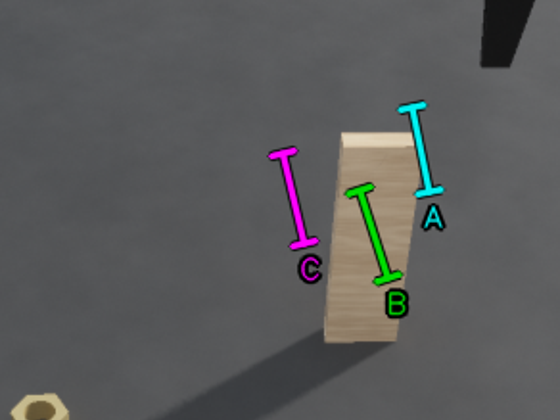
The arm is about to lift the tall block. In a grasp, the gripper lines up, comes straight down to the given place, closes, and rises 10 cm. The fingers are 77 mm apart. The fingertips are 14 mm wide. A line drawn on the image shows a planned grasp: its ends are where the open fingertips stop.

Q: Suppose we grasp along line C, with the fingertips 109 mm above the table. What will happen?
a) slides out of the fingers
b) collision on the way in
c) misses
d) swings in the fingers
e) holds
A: c
